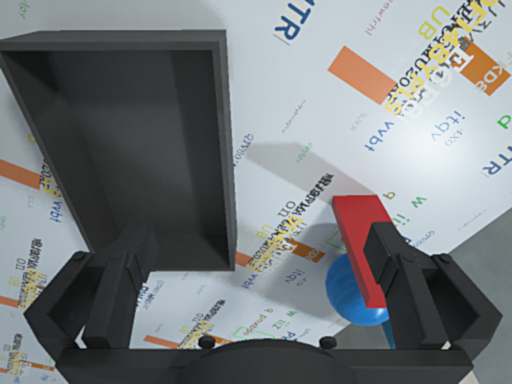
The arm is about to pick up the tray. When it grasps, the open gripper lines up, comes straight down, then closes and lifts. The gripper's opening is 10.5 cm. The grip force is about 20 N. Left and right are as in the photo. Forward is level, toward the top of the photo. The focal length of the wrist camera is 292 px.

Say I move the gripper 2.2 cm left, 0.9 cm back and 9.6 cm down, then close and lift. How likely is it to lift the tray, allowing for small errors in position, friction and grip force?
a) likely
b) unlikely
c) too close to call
a

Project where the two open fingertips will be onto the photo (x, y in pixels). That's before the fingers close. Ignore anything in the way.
(162, 156) and (297, 158)

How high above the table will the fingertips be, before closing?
1.2 cm

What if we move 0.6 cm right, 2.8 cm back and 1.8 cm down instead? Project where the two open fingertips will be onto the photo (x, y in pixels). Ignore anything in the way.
(182, 247) and (356, 249)

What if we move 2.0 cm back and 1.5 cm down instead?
(169, 241) and (351, 242)
